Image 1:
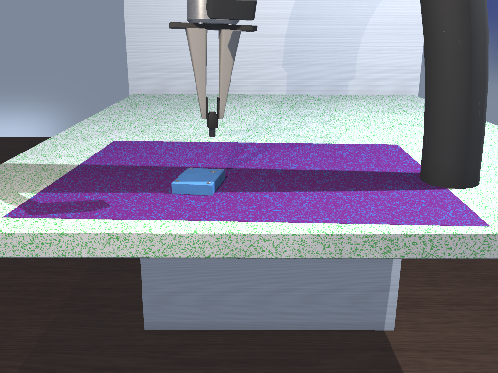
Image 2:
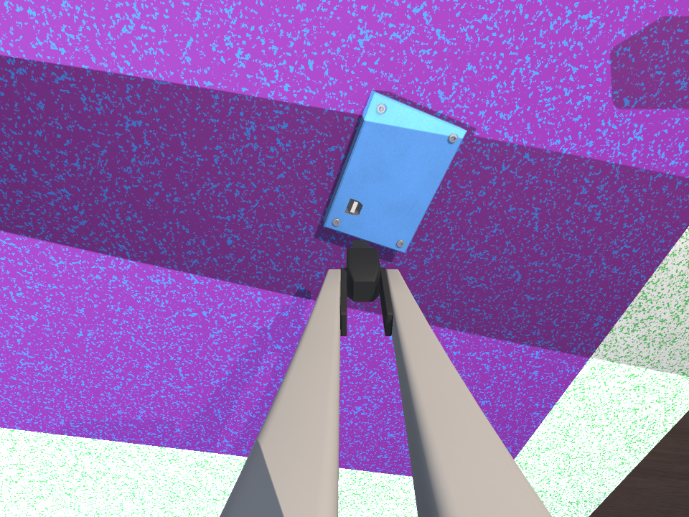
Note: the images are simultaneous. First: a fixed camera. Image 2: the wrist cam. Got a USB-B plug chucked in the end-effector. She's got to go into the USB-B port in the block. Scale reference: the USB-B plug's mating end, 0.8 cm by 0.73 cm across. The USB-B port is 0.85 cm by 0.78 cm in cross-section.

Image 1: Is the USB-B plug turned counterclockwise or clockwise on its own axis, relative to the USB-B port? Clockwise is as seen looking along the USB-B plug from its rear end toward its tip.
counterclockwise
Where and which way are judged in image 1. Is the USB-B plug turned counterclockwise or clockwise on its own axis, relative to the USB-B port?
counterclockwise
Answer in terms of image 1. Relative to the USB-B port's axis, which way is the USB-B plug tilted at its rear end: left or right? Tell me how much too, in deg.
1 deg right
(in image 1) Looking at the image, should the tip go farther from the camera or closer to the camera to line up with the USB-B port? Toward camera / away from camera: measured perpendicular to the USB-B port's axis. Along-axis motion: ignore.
closer
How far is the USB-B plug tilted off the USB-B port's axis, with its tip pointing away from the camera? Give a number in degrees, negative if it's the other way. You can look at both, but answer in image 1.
-3
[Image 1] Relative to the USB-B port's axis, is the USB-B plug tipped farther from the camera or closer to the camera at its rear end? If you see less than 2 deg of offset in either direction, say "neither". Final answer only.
farther
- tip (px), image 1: (212, 136)
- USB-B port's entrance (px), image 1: (213, 171)
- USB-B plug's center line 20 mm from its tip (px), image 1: (212, 121)
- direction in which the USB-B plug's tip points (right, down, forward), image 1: [-0.03, 0.97, 0.24]
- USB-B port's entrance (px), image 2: (354, 207)
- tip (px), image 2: (360, 248)
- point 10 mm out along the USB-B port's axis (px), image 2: (355, 214)
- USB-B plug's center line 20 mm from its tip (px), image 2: (362, 273)
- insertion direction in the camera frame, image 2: [-0.03, -0.48, 0.88]
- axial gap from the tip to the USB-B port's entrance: 45 mm
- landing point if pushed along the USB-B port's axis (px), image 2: (354, 209)
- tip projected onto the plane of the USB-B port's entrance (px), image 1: (212, 171)
